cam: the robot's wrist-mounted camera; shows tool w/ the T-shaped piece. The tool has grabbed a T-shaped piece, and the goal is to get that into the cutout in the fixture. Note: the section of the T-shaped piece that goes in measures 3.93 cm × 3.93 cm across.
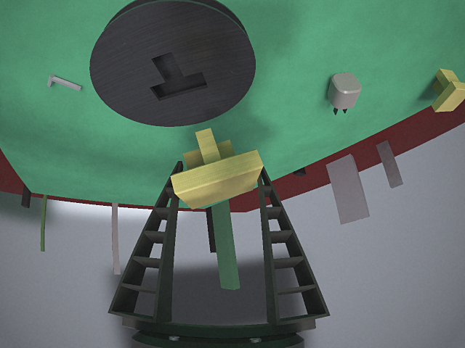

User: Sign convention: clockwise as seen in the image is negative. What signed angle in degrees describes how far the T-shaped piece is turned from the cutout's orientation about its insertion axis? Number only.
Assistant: -10.0
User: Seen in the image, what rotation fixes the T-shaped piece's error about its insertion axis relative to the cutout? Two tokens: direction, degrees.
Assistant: anticlockwise 10.0
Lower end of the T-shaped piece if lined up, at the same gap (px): (170, 118)
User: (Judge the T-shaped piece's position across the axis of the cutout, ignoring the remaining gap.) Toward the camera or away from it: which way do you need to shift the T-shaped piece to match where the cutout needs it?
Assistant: Toward
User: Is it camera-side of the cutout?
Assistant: No.
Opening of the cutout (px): (172, 76)
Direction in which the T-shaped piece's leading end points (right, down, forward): [-0.32, -0.89, 0.32]
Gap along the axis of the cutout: 40.9 mm
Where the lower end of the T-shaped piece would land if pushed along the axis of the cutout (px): (202, 103)
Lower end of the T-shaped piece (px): (205, 143)
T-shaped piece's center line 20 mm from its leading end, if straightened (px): (207, 166)
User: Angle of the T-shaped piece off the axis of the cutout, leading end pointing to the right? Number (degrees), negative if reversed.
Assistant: -11.4
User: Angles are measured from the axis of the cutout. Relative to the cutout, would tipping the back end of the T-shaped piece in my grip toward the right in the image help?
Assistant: No
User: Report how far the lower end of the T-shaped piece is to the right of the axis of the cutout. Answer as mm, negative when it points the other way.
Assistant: 24.1
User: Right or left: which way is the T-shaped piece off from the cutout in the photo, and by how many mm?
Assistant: Right, 24.1 mm
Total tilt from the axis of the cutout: 11.4 degrees
